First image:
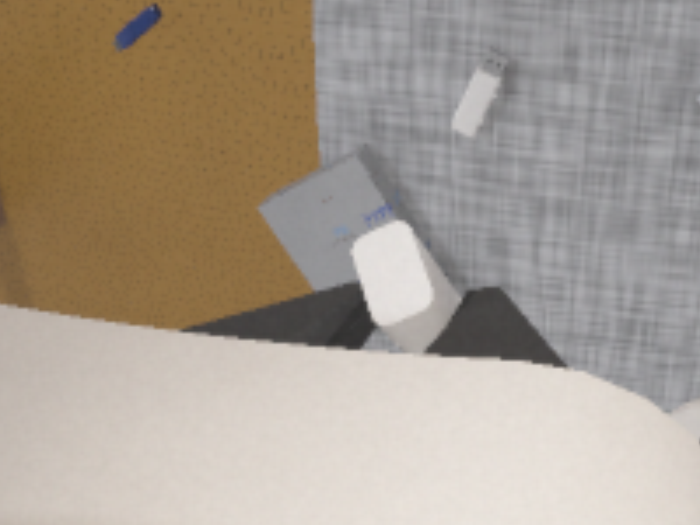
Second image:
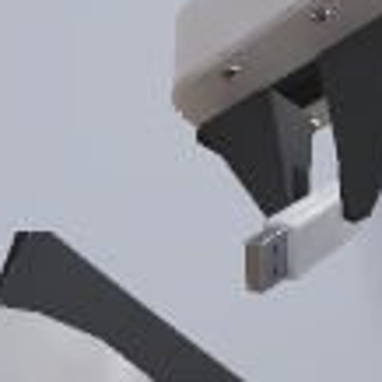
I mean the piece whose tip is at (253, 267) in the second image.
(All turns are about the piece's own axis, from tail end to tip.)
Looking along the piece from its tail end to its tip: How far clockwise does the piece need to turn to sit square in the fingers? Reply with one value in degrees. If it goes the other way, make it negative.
28.5

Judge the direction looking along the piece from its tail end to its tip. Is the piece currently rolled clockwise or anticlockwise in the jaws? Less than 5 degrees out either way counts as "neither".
Anticlockwise

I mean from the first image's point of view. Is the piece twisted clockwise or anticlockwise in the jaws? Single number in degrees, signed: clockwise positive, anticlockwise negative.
-28.5

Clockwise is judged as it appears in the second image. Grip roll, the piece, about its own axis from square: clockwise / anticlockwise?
Clockwise
